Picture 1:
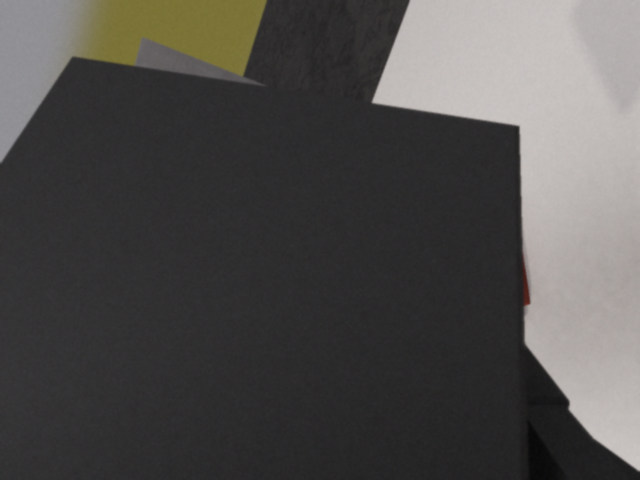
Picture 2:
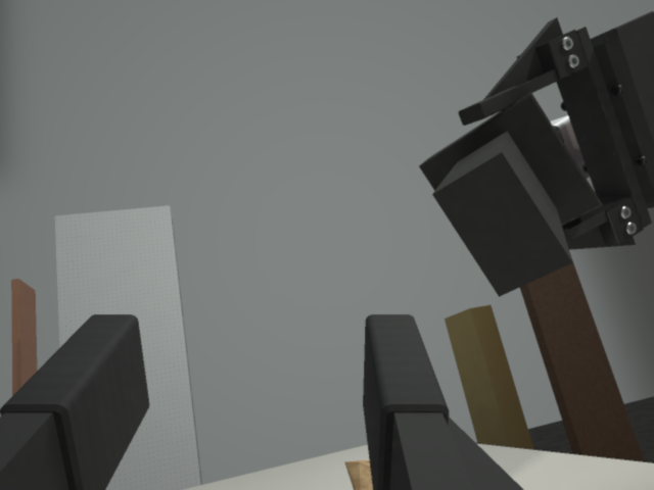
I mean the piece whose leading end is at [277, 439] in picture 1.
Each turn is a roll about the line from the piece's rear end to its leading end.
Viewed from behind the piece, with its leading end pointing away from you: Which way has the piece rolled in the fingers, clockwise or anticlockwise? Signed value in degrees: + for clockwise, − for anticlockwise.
+11
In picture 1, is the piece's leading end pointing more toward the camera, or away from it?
Away
